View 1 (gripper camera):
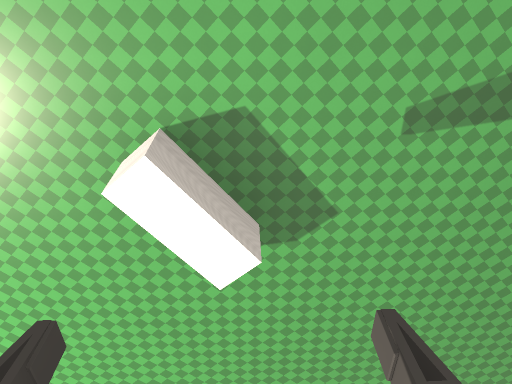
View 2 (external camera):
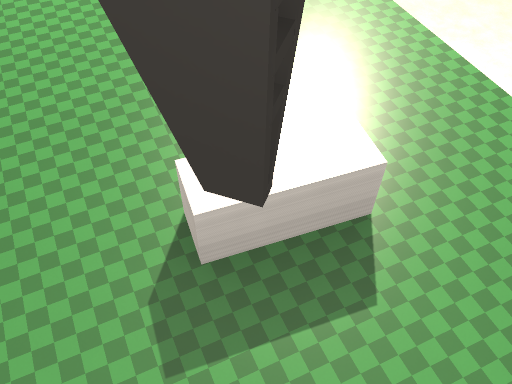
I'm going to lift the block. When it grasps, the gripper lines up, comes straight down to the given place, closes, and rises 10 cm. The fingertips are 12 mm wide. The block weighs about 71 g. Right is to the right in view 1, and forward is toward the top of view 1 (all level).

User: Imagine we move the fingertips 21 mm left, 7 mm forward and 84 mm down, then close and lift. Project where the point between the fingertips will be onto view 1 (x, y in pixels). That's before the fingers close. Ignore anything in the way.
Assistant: [185, 182]

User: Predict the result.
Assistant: It's held firmly, and lifts cleanly.
